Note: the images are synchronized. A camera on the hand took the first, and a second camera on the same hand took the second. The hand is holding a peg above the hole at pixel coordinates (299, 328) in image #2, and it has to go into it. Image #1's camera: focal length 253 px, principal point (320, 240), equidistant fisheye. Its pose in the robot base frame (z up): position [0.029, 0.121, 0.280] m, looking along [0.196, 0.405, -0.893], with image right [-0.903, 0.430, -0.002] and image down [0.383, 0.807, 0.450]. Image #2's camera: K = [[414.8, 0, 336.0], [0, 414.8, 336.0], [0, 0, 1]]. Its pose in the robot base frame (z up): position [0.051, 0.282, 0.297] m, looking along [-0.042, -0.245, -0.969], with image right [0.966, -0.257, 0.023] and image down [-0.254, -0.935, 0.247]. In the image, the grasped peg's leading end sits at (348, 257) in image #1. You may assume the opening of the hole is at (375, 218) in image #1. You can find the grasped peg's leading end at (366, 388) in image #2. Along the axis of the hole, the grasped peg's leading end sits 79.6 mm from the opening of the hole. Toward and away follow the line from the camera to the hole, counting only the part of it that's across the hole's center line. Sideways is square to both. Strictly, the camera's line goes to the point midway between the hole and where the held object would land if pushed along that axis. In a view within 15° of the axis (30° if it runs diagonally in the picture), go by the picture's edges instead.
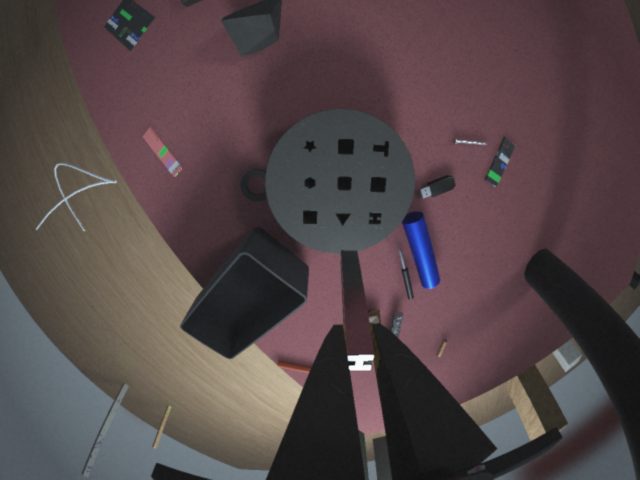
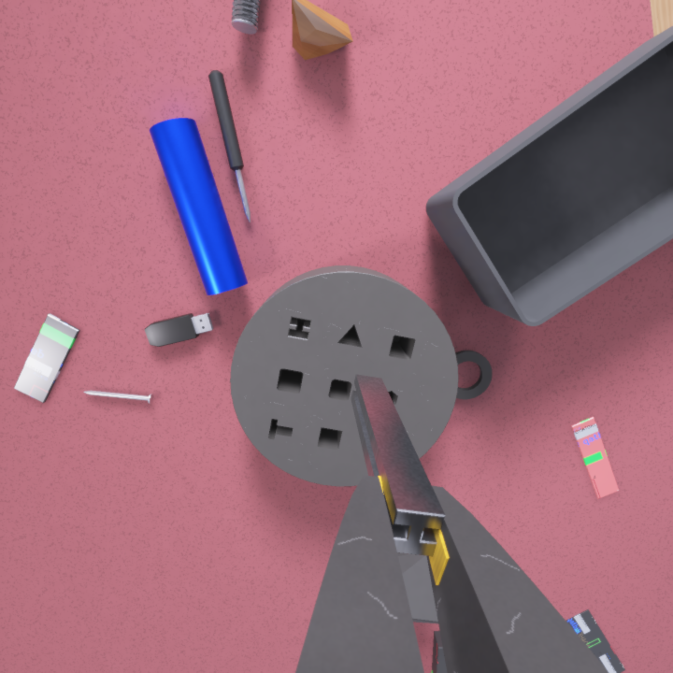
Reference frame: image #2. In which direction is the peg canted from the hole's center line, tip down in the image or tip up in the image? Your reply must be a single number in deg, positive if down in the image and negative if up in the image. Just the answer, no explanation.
0
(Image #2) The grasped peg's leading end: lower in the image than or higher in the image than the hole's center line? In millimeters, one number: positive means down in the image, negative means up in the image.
8.5
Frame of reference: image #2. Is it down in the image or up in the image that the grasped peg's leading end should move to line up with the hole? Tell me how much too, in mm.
up, 8.5 mm
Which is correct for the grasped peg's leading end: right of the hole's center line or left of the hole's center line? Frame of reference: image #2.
right
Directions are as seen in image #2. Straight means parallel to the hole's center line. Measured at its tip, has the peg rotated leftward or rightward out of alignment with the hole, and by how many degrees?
Leftward, 2°
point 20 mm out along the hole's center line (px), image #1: (379, 226)
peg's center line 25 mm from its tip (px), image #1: (350, 277)
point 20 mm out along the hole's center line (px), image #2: (297, 336)
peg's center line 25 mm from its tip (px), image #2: (374, 412)
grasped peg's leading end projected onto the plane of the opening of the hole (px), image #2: (354, 341)
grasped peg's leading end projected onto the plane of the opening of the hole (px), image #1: (340, 216)
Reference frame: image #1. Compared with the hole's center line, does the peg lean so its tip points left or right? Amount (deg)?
right, 2 degrees
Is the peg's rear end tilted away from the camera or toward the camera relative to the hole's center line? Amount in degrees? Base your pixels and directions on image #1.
toward, 1 degree
